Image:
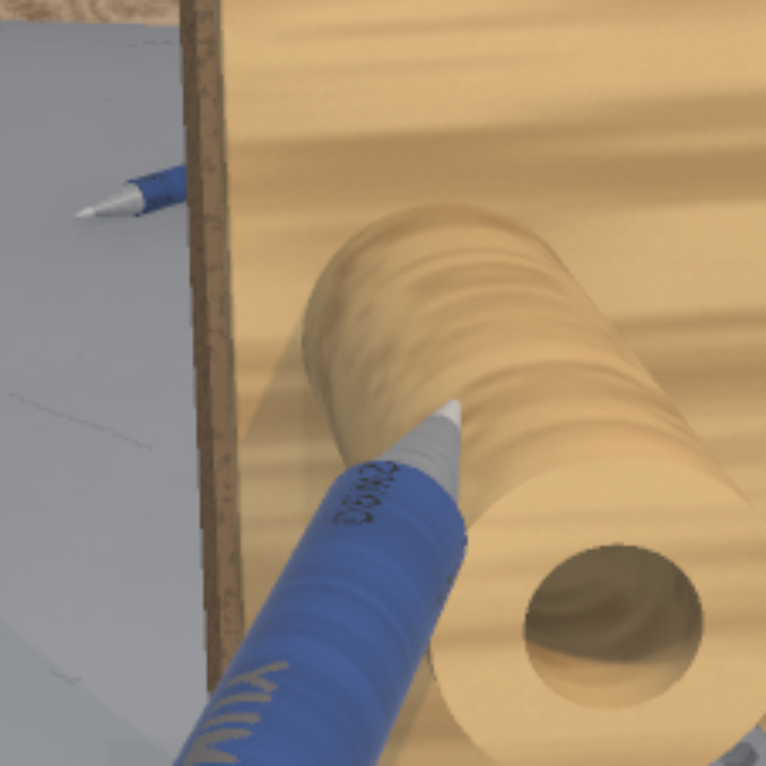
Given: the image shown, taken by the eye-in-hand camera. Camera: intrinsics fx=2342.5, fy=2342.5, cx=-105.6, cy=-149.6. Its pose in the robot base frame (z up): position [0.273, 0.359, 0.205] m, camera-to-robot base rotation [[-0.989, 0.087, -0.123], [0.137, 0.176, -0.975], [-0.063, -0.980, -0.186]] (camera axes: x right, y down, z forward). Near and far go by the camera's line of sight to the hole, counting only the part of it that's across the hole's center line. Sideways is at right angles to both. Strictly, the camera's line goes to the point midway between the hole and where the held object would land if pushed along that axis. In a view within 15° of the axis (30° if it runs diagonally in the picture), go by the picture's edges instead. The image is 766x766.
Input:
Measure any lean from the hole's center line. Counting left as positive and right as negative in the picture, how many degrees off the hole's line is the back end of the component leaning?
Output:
23°

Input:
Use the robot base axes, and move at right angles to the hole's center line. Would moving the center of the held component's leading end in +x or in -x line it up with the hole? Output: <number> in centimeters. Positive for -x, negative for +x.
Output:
+1.03

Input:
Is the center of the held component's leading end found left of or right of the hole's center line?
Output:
left

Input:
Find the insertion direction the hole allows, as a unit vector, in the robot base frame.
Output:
[-0.14, -0.99, 0.00]

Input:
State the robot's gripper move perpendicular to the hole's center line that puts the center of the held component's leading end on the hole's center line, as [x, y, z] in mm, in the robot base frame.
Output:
[-10.3, 1.4, -16.7]

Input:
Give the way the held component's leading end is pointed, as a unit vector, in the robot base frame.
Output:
[-0.54, -0.84, 0.02]

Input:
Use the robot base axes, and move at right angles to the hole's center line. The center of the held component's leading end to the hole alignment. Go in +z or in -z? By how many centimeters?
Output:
1.67 cm -z

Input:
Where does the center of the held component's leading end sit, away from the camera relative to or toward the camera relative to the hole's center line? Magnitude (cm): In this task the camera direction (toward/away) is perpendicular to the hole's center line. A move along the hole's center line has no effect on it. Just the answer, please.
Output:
1.96 cm toward

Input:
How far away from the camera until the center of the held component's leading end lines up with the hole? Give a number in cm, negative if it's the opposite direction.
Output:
+1.96
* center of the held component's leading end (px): (454,405)
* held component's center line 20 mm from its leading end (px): (379,557)
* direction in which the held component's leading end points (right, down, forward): [0.42, -0.21, 0.88]
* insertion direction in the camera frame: [0.00, -0.19, 0.98]
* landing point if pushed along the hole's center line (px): (448,395)
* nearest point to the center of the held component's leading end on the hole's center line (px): (620,640)
